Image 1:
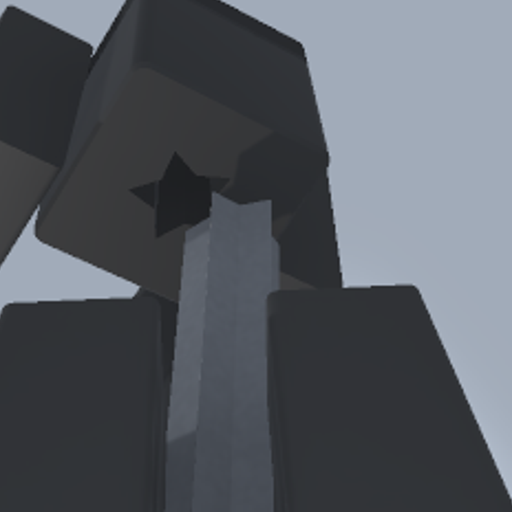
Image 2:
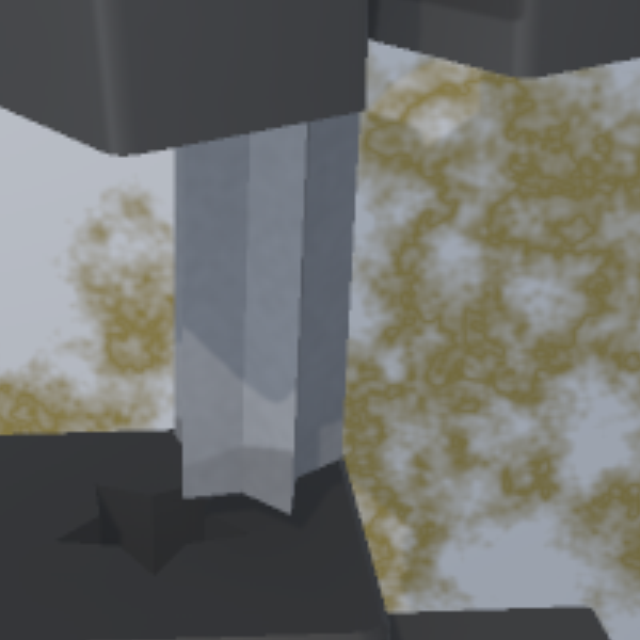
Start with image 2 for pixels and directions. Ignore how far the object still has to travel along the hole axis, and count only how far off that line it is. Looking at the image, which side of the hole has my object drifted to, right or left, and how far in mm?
Right, 4.5 mm

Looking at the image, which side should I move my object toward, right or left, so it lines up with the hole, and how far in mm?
Left, 4.5 mm

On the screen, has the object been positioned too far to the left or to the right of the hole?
It has been positioned too far to the right.

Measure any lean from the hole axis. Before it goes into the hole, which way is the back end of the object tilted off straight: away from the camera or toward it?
The back end is tilted 8° toward the camera.

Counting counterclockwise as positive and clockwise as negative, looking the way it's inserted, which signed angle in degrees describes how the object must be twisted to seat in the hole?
-21°

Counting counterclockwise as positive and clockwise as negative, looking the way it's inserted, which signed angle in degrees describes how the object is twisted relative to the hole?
21°

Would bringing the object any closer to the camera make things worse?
No

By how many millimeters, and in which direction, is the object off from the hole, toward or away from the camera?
1.2 mm away from the camera
